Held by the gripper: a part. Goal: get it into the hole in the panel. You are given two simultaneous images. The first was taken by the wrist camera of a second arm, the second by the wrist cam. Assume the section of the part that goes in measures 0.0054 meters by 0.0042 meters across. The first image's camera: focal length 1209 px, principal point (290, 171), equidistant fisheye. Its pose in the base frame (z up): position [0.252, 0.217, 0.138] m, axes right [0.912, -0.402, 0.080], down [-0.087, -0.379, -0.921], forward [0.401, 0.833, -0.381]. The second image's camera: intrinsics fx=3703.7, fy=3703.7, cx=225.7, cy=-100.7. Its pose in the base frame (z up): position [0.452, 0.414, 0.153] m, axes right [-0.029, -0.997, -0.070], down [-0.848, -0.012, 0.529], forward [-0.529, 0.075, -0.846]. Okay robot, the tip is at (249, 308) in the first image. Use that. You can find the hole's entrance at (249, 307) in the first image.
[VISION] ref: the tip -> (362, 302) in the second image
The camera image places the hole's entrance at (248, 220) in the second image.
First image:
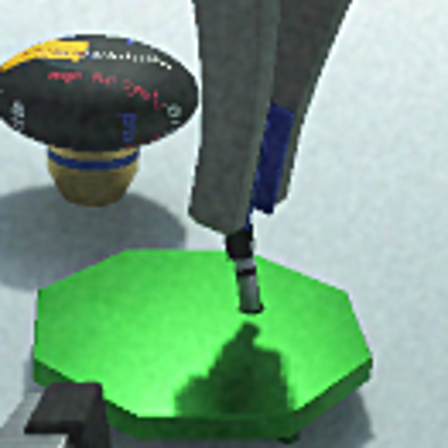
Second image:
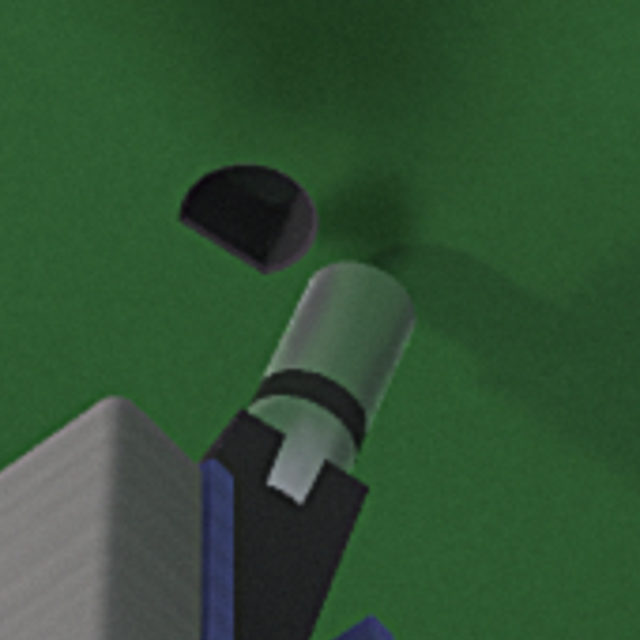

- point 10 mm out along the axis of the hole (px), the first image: (252, 265)
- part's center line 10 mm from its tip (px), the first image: (242, 262)
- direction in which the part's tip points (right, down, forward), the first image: [0.13, 0.98, 0.18]
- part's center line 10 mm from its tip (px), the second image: (293, 450)
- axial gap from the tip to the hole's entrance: 3 mm
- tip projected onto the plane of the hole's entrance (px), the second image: (365, 264)
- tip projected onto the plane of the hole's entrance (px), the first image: (248, 321)
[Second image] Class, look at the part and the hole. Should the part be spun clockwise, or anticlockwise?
clockwise
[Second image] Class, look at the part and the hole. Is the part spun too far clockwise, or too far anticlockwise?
anticlockwise
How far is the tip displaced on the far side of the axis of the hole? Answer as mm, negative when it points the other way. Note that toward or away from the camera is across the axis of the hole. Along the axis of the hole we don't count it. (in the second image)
2
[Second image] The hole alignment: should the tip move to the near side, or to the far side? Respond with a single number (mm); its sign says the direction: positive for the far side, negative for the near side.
-2
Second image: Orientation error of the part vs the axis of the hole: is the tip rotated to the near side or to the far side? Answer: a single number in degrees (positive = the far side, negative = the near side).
-8
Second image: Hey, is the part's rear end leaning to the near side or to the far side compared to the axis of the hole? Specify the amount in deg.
8° to the far side
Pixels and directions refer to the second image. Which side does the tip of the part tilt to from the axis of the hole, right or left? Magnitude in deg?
15° right
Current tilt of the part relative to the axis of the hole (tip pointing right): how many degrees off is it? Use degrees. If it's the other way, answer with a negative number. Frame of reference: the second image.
15
